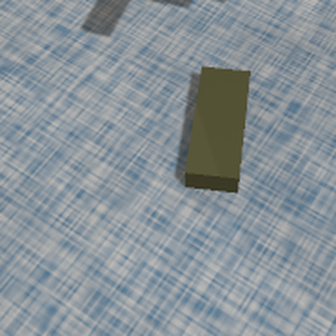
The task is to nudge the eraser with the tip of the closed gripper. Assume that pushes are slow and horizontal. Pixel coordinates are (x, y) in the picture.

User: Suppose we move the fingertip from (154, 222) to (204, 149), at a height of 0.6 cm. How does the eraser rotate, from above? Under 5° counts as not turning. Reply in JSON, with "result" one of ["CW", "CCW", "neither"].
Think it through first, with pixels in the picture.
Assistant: In the picture, it goes mostly up.
The center of mass is at (219, 127).
The push's line passes through the center of mass.
Pushing up, through the center of mass, slides it with almost no turn.
Answer: {"result": "neither"}
